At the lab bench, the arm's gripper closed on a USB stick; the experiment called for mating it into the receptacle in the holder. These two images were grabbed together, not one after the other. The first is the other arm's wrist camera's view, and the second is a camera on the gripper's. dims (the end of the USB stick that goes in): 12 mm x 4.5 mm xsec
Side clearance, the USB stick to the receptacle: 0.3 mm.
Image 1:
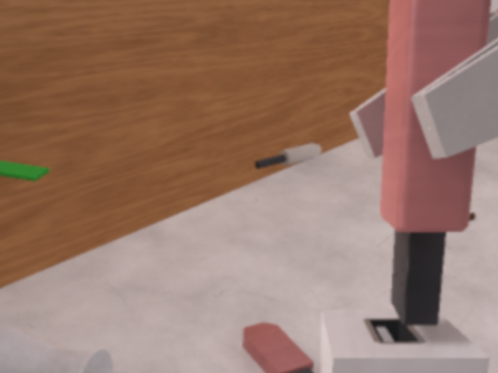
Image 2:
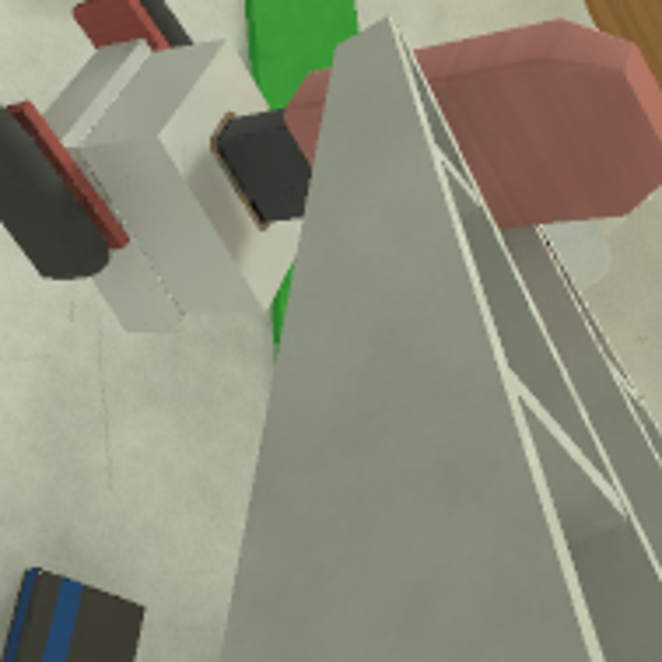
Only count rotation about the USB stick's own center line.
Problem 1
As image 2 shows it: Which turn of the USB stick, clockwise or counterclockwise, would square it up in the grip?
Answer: counterclockwise
